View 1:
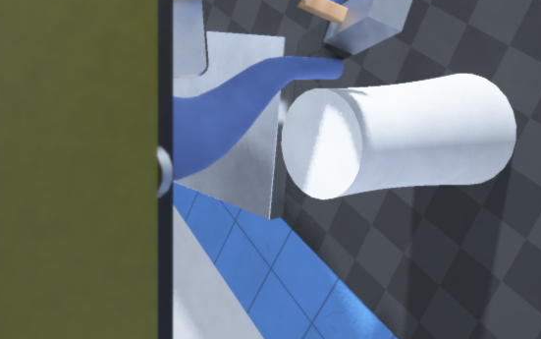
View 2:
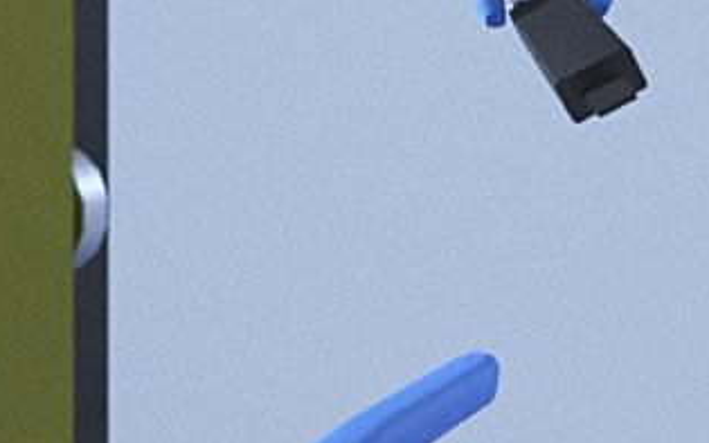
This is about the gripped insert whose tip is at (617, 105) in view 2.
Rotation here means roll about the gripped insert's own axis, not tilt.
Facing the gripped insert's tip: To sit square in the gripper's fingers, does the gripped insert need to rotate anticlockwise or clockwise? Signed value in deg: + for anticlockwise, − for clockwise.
-21.8
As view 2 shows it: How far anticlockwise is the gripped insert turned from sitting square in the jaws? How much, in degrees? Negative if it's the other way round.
21.8
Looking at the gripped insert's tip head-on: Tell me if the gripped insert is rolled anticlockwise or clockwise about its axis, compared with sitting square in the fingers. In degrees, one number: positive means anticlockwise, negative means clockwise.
21.8
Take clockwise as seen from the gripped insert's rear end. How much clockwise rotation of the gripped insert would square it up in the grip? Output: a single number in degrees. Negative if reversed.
-21.8
